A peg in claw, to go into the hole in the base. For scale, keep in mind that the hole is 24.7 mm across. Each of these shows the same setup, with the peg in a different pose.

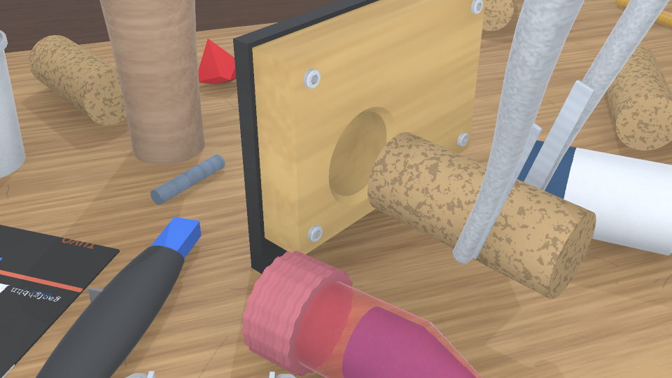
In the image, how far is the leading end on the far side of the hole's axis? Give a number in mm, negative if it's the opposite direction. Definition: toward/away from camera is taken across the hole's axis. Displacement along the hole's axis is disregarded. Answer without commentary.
-0.4

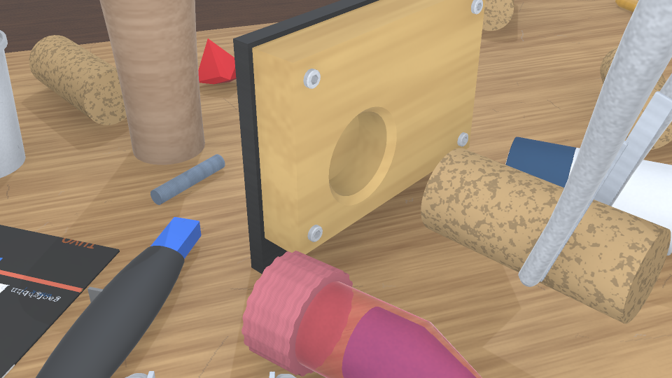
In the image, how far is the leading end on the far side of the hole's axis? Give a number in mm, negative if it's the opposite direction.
-0.5

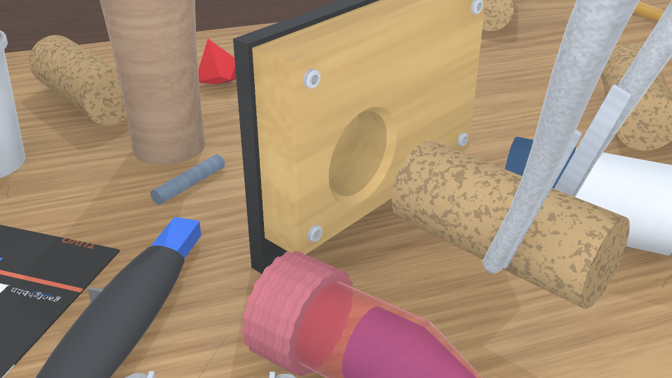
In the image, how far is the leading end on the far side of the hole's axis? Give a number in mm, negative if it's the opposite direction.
0.0

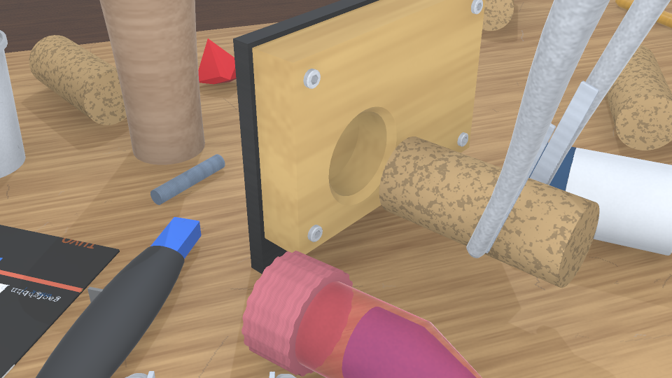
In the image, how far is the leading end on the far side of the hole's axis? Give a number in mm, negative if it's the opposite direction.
+8.3
